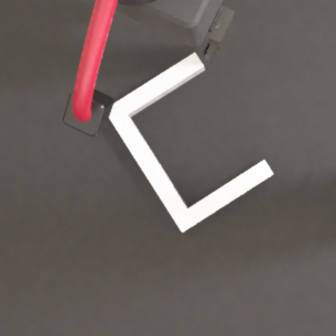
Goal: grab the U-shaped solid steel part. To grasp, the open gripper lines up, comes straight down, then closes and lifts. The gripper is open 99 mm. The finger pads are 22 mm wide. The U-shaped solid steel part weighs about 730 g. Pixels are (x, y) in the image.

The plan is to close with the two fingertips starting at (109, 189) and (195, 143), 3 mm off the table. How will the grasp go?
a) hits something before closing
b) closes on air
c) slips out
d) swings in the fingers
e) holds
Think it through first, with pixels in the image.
Way in: clear.
The fingers overlap it by 15 mm from their tips.
Width at the pads: 17 mm
Once gripped, the pads press on it head-on.
Weight: about 730 g
Center of mass: (176, 151), 30 mm horizontally from the middle of where it's gripped
The pads can hold that.
Answer: e
